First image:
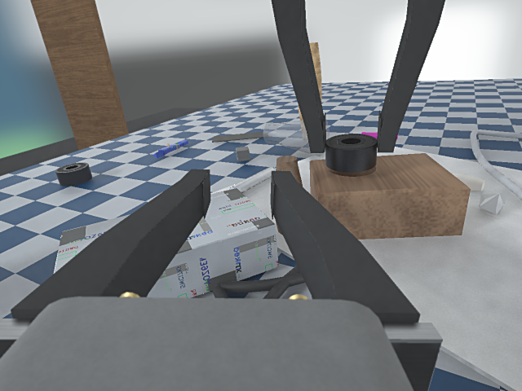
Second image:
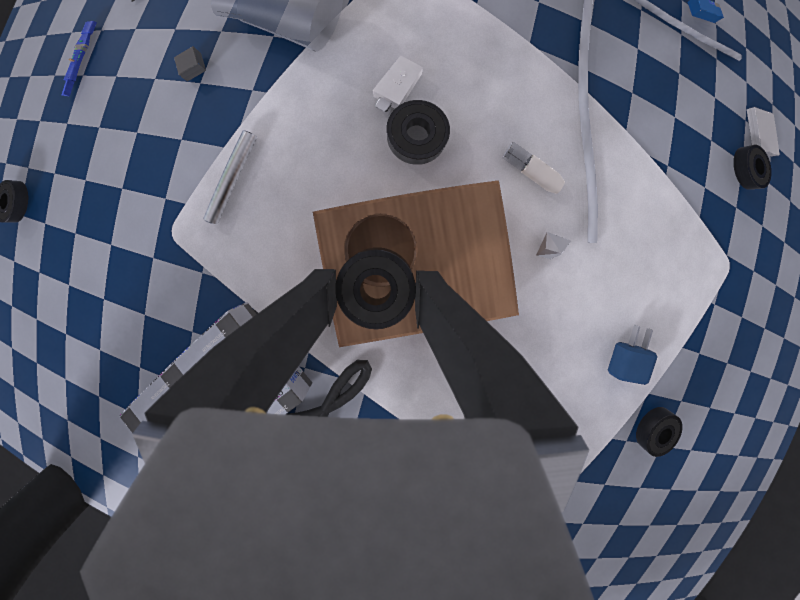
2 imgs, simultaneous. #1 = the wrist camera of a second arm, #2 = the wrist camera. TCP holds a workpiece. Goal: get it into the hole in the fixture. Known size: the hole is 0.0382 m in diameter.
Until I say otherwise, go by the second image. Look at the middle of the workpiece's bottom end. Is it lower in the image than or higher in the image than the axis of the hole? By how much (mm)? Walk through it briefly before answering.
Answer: Leading end at x=377, y=284, hole at x=380, y=250
Gap along the axis ≈ 10.4 mm
Pushed straight in, it lands at x=378, y=282
Its miss has a component of 32.1 px down in the image
Scale that way ≈ 1.89 px/mm
Offset = 32.1 / 1.89 = 17.0 mm
Answer: Lower, 17.0 mm
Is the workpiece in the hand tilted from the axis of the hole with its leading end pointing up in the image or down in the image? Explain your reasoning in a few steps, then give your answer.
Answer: Leading end at x=377, y=284
10 mm back along its center line: x=376, y=287
If it were straight, that would be at x=376, y=286
The difference has a component of 0.8 px down in the image
At about 2.07 px/mm, that's 0.8 / 2.07 = 0.4 mm
Its rear end leans asin(0.4 / 10) = 2° that way, so its leading end points up in the image
Answer: Up
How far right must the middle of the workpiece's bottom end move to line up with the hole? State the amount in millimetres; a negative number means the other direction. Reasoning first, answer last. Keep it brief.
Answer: Leading end at x=377, y=284, hole at x=380, y=250
Gap along the axis ≈ 10.4 mm
Pushed straight in, it lands at x=378, y=282
Its miss has a component of 2.4 px left
Scale that way ≈ 1.89 px/mm
Offset = 2.4 / 1.89 = 1.3 mm
Answer: 1.3
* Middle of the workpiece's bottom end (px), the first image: x=350, y=162
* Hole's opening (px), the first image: x=351, y=167
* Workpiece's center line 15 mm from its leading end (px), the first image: x=350, y=144
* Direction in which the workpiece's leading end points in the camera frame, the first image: [0.10, 0.89, 0.45]
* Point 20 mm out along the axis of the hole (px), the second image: x=378, y=251
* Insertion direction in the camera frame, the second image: [-0.02, -0.15, 0.99]
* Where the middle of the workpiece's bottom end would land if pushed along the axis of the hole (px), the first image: x=350, y=175
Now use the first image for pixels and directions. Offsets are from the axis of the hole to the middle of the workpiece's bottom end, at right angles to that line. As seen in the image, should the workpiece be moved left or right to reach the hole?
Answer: Right
